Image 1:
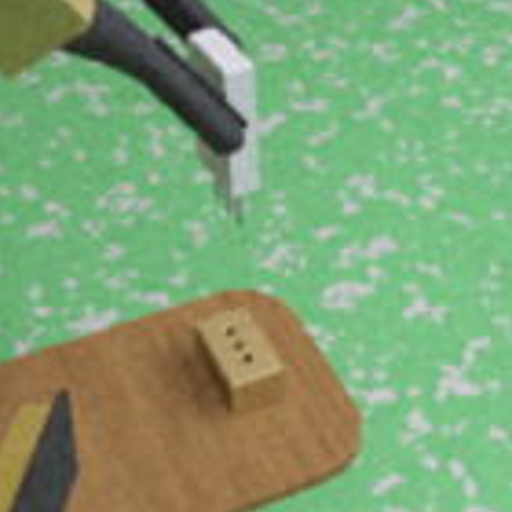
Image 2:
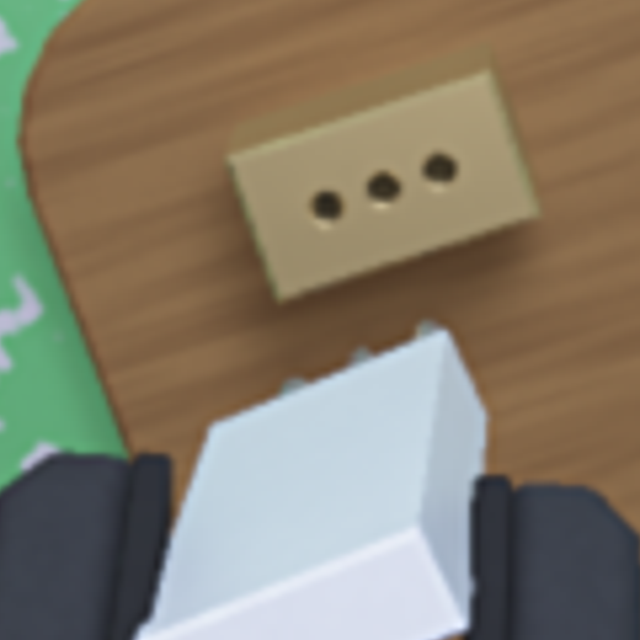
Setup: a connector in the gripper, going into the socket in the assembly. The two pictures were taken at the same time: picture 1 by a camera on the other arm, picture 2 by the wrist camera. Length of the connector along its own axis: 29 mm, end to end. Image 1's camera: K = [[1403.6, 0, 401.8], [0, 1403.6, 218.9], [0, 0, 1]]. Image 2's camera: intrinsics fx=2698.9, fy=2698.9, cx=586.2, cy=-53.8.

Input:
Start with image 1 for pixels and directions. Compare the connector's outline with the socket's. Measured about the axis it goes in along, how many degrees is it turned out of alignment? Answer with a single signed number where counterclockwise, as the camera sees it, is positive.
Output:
+5 degrees
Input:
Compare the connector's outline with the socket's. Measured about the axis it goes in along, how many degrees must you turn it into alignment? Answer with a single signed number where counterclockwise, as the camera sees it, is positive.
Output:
-5 degrees
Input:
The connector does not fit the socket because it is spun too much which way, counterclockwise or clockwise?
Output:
counterclockwise
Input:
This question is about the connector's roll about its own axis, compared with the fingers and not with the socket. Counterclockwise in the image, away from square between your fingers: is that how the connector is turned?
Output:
Yes
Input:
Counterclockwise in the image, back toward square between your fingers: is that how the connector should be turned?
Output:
No
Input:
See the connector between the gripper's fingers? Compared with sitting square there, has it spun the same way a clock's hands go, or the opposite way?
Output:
It has spun the opposite way to a clock's hands, by 29°.
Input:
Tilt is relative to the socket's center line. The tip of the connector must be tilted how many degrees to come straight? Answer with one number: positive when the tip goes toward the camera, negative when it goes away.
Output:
-2°
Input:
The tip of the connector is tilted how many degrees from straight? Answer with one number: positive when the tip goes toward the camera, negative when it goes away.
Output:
+2°
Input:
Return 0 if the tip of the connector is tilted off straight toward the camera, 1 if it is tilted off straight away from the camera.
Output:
0
